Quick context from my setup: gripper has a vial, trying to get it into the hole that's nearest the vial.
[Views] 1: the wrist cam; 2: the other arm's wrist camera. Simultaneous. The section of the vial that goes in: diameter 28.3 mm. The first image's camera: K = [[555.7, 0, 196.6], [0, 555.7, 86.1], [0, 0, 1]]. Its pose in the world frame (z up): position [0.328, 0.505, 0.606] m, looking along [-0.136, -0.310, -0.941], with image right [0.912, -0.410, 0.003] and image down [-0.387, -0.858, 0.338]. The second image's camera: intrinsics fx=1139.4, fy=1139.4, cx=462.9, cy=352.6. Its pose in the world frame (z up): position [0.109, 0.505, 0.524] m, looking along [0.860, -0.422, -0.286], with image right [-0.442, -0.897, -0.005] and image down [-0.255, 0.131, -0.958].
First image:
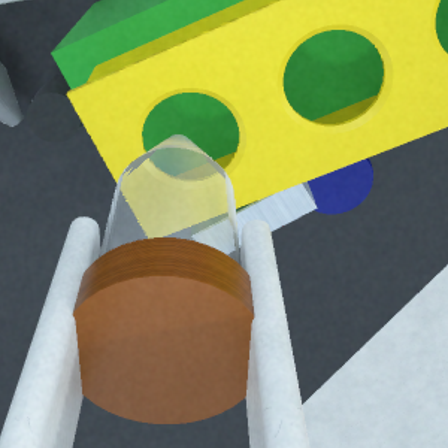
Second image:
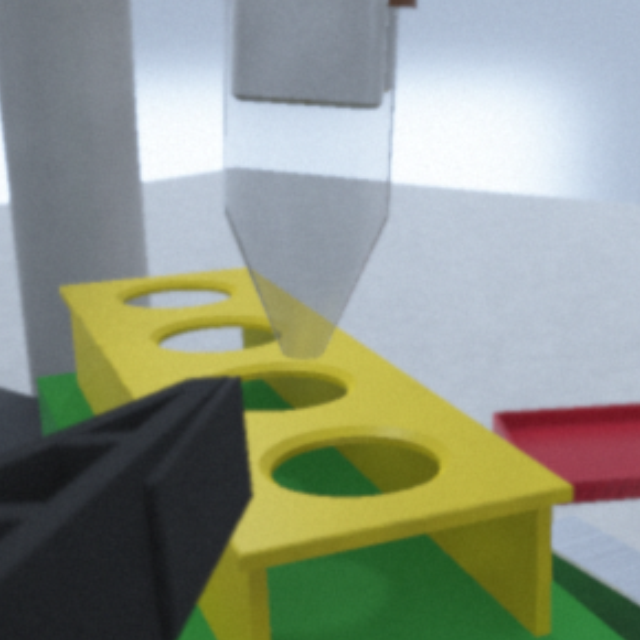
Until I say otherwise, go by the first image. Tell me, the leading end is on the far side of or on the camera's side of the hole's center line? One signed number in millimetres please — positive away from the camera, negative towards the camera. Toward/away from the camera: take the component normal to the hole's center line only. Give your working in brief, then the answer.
The first image: leading end at (178, 145), hole at (190, 140)
The second image: leading end at (302, 353), hole at (355, 458)
Let g be the gap along the axis, d the offset away from the first image's camera, and s the offset to the right in the first image
s ≈ -3.6 mm
In the first image it looks 1.5 mm out along the axis: 0.43 g + 0.9 d + 0.02 s = 1.5
In the second image it looks 19.0 mm out along the axis: 0.93 g - 0.04 d + 0.37 s = 19.0
Solving: g = 21.5 mm, d = -8.5 mm
=> -8.5

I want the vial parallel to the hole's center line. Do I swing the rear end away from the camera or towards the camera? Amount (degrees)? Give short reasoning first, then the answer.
If it were straight, the vial would be seen about 26° from end-on
It's seen about 30° from end-on
Its rear end leans 30 - 26 = 4° away from the camera, so its leading end points towards the camera
=> towards, 4 degrees

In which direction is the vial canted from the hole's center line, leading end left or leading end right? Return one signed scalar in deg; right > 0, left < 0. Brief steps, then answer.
Leading end at (178, 145)
50 mm back along its center line: (169, 273)
If it were straight, that would be at (171, 258)
The difference has a component of 1.0 px left
At about 5.14 px/mm, that's 1.0 / 5.14 = 0.2 mm
Its rear end leans asin(0.2 / 50) = 0° that way
=> 0
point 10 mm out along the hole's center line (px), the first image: (190, 154)
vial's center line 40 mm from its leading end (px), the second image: (309, 124)
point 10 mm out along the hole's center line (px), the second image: (354, 407)
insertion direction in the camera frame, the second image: [0.00, 0.96, 0.29]
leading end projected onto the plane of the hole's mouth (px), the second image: (307, 465)
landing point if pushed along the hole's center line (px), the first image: (180, 115)

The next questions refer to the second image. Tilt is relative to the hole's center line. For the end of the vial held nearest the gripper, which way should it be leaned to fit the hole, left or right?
left

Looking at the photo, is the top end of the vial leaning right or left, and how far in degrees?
Right, 4°

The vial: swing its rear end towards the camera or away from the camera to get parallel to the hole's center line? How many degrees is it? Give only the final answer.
away, 1 degree

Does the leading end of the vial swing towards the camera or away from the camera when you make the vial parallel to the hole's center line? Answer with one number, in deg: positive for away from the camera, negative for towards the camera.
-1
